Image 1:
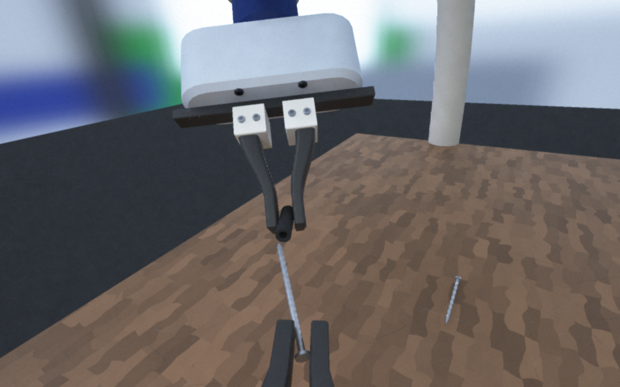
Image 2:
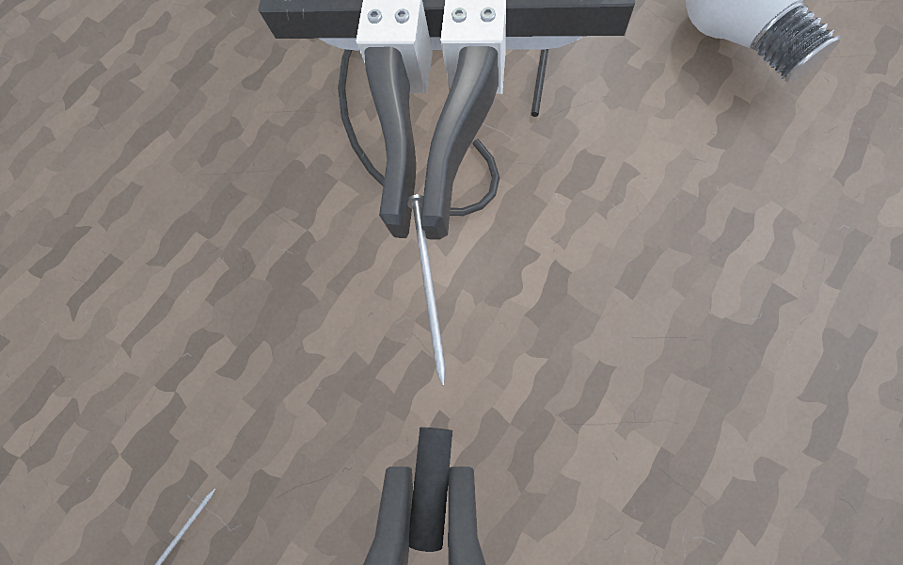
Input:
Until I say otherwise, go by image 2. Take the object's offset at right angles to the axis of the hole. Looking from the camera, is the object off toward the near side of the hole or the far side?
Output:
Near side

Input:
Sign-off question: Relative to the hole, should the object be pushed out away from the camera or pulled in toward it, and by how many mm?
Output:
Out away from the camera, 2.5 mm

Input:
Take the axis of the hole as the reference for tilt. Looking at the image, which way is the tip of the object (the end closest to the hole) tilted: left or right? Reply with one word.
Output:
right

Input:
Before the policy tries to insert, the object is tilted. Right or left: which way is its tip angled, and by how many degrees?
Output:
Right, 14 degrees

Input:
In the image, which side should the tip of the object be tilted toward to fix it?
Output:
Left

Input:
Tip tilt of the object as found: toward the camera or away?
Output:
As found, the tip is tilted 12° toward the camera.

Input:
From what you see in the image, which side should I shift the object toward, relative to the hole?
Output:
The left

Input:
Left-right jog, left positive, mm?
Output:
0.6 mm
